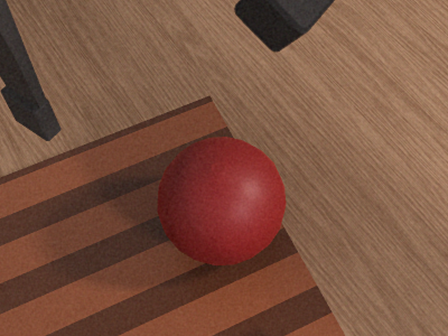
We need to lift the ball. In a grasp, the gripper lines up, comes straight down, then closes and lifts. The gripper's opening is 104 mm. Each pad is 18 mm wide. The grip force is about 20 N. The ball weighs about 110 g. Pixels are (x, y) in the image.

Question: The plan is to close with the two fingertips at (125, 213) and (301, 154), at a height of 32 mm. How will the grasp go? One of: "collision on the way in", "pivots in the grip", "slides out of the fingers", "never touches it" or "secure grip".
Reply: secure grip
